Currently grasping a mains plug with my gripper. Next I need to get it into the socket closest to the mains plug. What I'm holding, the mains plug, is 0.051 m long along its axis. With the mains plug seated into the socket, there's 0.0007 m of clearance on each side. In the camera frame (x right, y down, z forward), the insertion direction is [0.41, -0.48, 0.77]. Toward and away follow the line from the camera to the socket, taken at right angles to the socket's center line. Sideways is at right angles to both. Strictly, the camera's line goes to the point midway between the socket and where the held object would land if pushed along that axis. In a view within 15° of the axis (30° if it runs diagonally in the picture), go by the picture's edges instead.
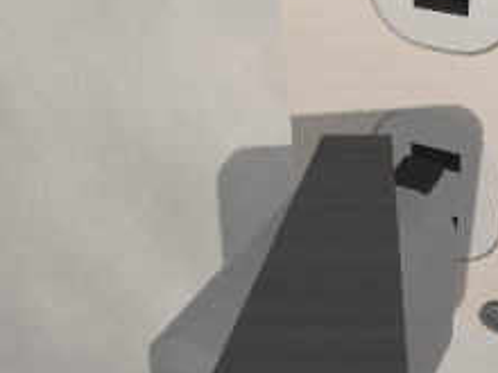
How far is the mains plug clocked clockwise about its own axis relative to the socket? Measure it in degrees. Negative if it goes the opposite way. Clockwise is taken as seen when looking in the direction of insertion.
0
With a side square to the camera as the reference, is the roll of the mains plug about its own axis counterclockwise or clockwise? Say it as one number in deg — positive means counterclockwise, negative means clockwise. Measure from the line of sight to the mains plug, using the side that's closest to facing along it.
25
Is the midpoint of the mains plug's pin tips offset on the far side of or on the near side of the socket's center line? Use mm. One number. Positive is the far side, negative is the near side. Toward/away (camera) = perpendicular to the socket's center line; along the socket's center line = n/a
-2.0
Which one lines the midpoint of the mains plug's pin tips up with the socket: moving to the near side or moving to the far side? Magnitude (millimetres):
Far side, 2.0 mm
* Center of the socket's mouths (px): [434, 189]
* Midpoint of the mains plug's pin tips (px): [424, 195]
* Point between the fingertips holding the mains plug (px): [361, 263]
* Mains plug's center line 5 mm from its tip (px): [411, 214]
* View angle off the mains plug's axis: 43°
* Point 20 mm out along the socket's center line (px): [382, 267]
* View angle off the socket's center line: 42°
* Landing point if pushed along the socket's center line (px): [435, 179]
